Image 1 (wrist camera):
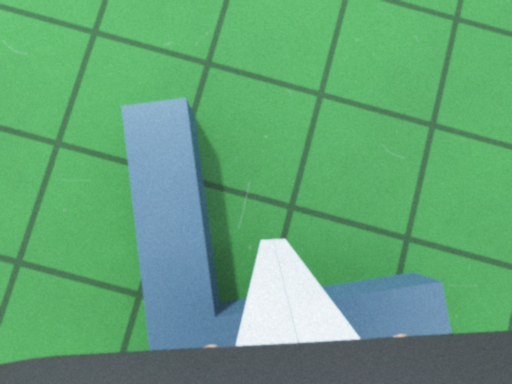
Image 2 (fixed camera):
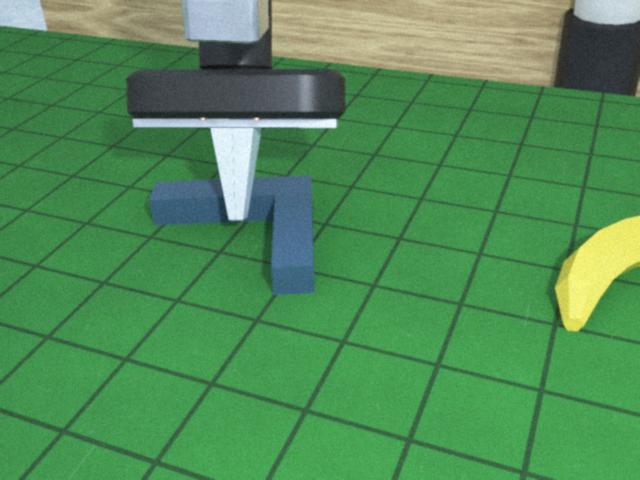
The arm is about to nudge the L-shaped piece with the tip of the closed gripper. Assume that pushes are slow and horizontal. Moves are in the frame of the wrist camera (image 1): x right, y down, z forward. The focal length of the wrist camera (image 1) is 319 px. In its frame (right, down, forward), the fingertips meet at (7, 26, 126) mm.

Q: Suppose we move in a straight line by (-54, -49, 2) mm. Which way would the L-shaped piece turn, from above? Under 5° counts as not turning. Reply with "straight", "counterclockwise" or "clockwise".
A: counterclockwise

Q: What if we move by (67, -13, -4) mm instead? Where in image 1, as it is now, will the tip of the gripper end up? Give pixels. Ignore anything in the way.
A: (449, 225)

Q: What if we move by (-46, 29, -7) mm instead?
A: (152, 338)

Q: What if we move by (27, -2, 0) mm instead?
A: (340, 252)

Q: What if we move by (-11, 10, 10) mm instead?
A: (246, 275)
